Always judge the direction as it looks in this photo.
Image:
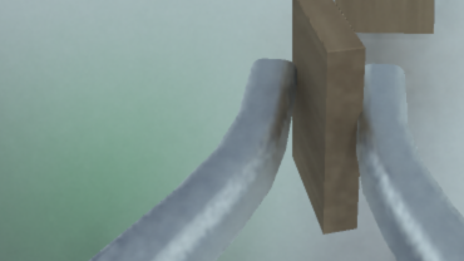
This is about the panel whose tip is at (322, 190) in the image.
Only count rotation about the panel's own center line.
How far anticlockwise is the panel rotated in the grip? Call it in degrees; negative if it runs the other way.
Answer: 19
